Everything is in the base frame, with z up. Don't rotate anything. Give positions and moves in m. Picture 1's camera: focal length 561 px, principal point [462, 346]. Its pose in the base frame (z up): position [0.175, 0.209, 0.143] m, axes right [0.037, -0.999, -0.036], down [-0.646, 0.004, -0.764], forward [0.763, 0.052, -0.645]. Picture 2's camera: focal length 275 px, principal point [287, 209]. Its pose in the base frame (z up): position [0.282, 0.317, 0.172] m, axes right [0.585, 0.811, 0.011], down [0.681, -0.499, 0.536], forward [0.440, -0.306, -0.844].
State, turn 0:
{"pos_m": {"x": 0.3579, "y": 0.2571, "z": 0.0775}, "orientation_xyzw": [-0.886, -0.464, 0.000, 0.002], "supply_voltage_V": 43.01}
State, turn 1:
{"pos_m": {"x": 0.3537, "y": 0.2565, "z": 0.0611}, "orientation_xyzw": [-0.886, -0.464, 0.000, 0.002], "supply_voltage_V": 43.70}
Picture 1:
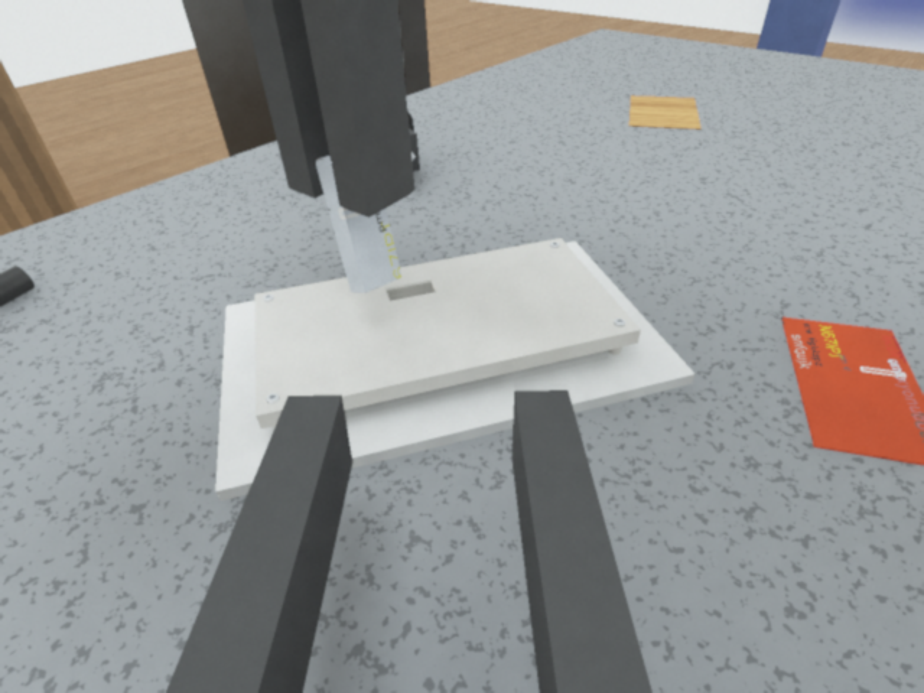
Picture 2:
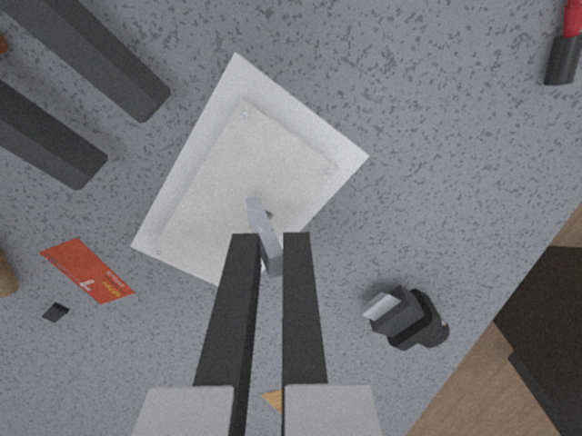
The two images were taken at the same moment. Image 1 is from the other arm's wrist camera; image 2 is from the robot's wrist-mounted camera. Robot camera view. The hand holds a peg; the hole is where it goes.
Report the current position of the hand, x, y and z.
{"x": 0.3537, "y": 0.2565, "z": 0.0611}

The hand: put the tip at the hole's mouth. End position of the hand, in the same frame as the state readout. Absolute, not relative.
{"x": 0.3716, "y": 0.2477, "z": 0.0468}

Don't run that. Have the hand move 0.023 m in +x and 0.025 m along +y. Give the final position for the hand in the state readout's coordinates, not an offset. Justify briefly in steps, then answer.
Now at {"x": 0.3537, "y": 0.2565, "z": 0.0611}
Move by {"x": 0.0230, "y": 0.0250, "z": 0.0000}
x: 0.3537 + 0.0230 = 0.3767
y: 0.2565 + 0.0250 = 0.2815
z: 0.0611 + 0.0000 = 0.0611
Answer: {"x": 0.3767, "y": 0.2815, "z": 0.0611}
